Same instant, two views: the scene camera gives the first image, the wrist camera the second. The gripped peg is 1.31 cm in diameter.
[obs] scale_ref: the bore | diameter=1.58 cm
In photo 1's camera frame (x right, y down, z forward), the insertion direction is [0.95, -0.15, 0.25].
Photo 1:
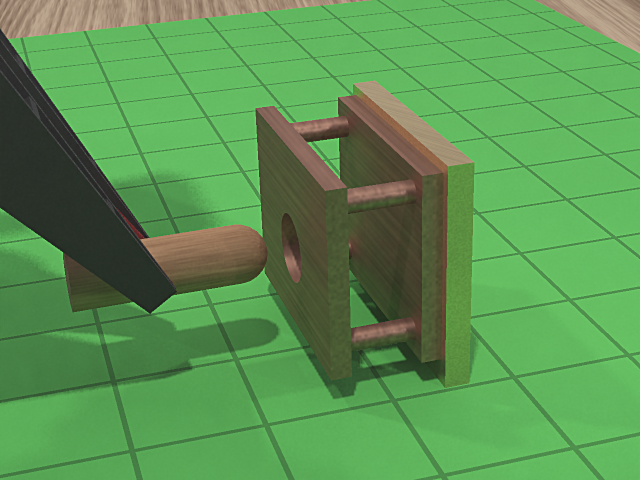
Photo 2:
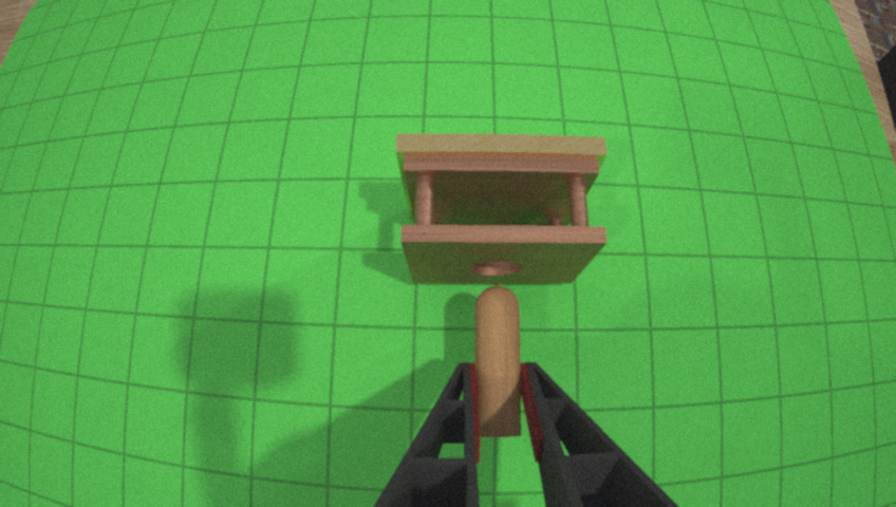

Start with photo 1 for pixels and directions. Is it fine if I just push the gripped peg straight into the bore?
Yes. It's lined up and straight, so slide it straight in.
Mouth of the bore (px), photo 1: (291, 247)
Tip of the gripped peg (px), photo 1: (265, 249)
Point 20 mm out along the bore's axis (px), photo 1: (203, 262)
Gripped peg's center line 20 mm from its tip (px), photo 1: (177, 264)
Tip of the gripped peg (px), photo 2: (496, 286)
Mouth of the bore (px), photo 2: (496, 268)
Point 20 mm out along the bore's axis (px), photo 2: (497, 334)
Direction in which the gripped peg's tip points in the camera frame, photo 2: [0.01, -0.96, 0.29]
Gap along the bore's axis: 6 mm
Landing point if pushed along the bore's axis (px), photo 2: (496, 267)
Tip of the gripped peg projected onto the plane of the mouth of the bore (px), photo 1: (291, 245)
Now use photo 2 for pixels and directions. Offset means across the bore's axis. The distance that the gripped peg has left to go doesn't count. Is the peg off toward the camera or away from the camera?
toward the camera
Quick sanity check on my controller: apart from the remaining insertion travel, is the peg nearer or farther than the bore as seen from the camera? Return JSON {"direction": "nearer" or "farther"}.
{"direction": "nearer"}
